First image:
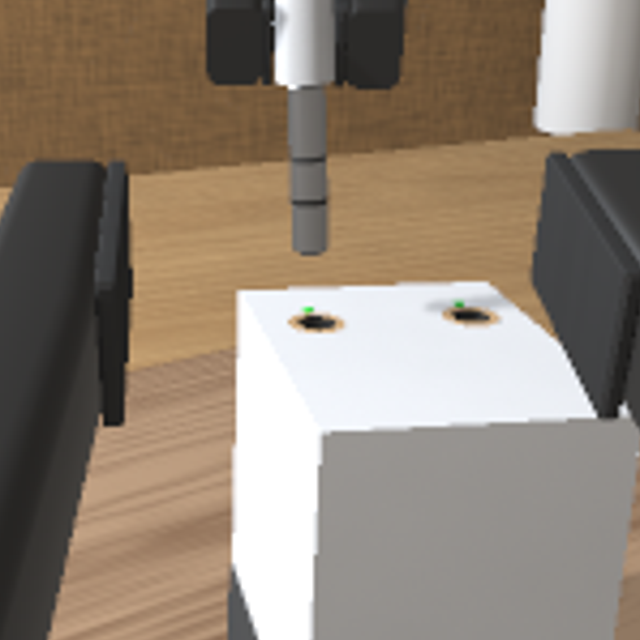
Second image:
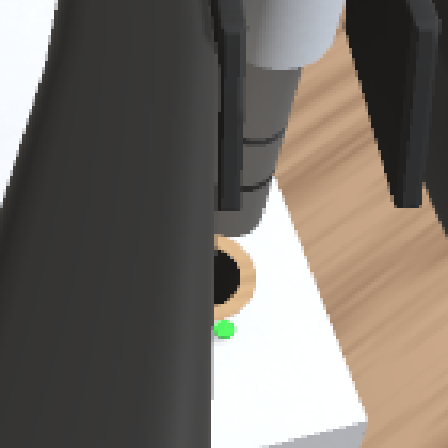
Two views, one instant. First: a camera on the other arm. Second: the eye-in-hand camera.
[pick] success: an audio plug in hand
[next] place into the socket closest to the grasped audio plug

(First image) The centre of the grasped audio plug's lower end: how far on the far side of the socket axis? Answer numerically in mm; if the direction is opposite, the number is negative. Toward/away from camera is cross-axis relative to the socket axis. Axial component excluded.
0

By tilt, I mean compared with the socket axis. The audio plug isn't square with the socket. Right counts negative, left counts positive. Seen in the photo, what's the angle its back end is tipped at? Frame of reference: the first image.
4°

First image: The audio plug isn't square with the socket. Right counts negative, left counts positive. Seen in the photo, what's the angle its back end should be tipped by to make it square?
-4°

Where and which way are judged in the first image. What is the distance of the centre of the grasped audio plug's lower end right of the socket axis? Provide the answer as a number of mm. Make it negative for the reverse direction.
-2

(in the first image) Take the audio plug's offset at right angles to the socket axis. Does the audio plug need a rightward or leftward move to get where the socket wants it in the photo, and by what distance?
Rightward, 2 mm

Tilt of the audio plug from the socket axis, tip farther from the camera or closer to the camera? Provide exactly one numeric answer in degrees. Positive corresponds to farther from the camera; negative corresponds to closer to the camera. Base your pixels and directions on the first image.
0
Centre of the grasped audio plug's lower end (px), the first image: (311, 252)
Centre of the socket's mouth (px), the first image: (316, 323)
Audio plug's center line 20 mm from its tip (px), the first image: (307, 139)
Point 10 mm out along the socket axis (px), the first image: (319, 269)
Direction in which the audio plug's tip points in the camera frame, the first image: [0.06, 0.96, 0.29]
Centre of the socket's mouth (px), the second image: (206, 276)
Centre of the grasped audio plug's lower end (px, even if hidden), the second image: (228, 212)
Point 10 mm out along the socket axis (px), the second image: (210, 225)
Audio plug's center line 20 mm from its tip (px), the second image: (257, 91)
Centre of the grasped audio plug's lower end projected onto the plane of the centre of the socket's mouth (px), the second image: (221, 279)
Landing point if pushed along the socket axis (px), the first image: (308, 321)
